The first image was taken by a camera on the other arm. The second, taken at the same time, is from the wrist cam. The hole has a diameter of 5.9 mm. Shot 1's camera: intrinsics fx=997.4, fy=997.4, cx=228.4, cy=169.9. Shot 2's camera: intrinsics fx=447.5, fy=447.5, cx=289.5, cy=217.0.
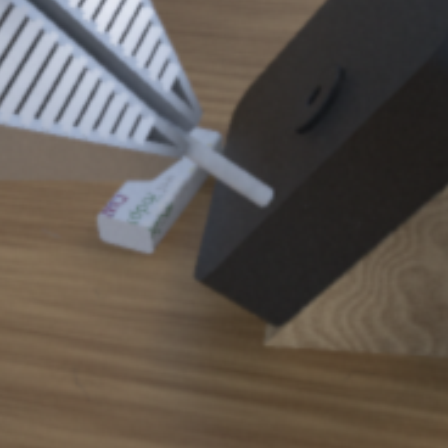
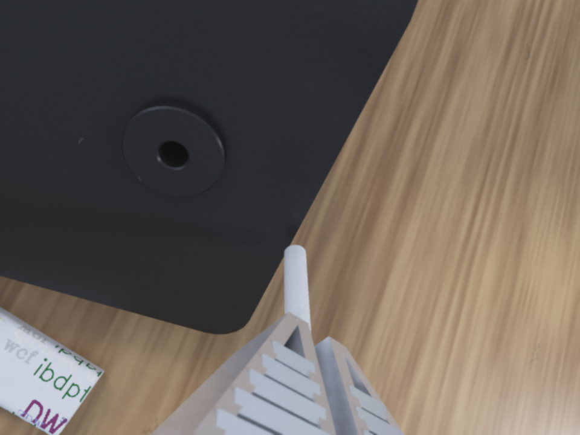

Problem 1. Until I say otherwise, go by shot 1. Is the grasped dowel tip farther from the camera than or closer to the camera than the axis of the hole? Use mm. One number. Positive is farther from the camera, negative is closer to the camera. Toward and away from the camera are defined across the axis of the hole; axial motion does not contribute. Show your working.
Shot 1: tip at [268, 199], hole at [313, 96]
Shot 2: tip at [294, 252], hole at [172, 155]
Let g be the gap along the axis, d the offset away from shot 1's camera, and s the offset downward in shot 1
s ≈ 27.8 mm
In shot 1 it looks -5.0 mm out along the axis: 0.96 g + 0.29 d - 0.02 s = -5.0
In shot 2 it looks 33.0 mm across the axis (right is positive): -0.75 d + 0.66 s = 33.0
Solving: g = 1.3 mm, d = -19.5 mm
Answer: -19.5
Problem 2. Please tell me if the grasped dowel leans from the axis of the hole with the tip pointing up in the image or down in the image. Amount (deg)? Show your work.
Tip at [268, 199]
20 mm back along its center line: [201, 155]
If it were straight, that would be at [200, 155]
The difference has a component of 1.6 px up in the image
At about 4.23 px/mm, that's 1.6 / 4.23 = 0.4 mm
Its rear end leans asin(0.4 / 20) = 1° that way, so its tip points down in the image
Answer: down, 1°
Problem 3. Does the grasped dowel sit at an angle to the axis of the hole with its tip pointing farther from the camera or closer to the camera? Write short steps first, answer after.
If it were straight, the grasped dowel would be seen about 72° from end-on
It's seen about 69° from end-on
Its rear end leans 72 - 69 = 3° closer to the camera, so its tip points farther from the camera
Answer: farther
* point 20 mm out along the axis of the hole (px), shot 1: [251, 53]
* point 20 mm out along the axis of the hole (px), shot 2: [142, 216]
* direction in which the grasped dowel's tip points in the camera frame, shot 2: [-0.01, -0.58, 0.81]
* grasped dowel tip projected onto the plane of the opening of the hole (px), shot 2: [295, 248]
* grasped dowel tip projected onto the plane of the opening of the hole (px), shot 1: [271, 201]
